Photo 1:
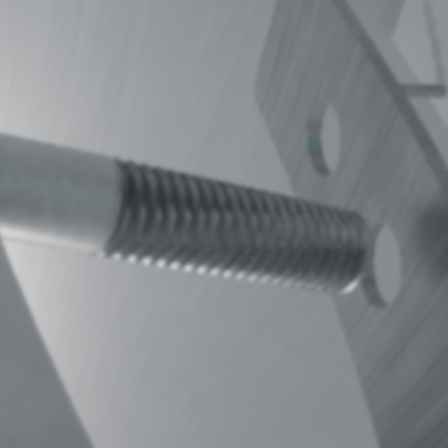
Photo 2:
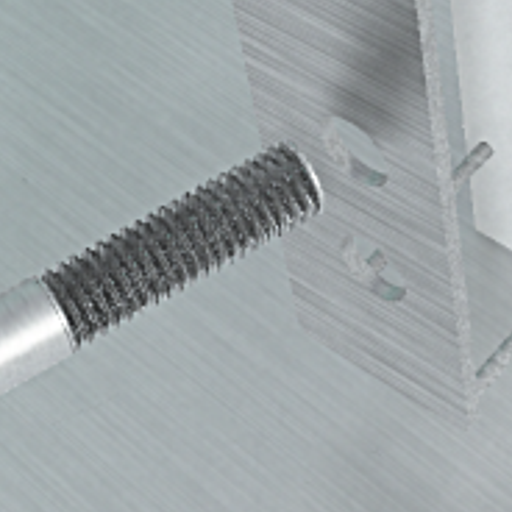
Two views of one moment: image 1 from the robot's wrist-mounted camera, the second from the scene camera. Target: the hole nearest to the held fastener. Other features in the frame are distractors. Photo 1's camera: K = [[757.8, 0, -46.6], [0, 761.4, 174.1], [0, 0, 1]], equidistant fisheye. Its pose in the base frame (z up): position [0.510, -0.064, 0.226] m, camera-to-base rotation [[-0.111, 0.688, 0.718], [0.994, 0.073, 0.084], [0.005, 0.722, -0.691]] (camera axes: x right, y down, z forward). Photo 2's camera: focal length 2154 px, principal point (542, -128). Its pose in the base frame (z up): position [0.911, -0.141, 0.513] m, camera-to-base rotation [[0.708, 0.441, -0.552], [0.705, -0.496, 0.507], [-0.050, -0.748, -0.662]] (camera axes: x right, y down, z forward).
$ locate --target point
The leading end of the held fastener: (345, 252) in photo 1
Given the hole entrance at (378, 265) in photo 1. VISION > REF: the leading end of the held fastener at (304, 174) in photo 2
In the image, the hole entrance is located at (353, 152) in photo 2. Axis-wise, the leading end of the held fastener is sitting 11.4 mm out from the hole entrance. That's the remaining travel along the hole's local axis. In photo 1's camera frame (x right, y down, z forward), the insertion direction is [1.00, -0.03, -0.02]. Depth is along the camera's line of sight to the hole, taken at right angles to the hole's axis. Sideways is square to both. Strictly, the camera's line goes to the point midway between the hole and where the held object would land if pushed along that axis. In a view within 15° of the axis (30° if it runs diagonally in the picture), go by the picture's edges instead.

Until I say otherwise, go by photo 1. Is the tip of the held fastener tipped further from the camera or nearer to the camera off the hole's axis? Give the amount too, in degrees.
Further, 15°
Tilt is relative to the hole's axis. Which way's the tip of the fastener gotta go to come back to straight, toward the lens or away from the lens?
Toward
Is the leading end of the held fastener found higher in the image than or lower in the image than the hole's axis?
Higher
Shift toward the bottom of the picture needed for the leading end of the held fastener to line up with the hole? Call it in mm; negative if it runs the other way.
+3.7
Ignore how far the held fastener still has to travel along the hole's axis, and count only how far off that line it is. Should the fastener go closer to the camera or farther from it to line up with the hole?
Farther
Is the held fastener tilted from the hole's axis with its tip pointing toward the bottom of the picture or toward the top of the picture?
Down
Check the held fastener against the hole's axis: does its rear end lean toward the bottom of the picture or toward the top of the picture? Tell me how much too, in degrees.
Up, 10°
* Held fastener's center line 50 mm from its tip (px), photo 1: (163, 217)
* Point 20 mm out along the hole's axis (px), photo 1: (307, 271)
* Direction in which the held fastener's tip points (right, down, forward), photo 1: [0.96, 0.19, 0.20]
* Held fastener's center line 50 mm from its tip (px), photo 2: (113, 281)
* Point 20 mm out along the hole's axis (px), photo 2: (297, 207)
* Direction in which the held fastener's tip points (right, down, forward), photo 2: [0.81, -0.42, 0.41]
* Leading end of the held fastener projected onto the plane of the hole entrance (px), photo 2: (336, 144)
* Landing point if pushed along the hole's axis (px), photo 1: (386, 249)
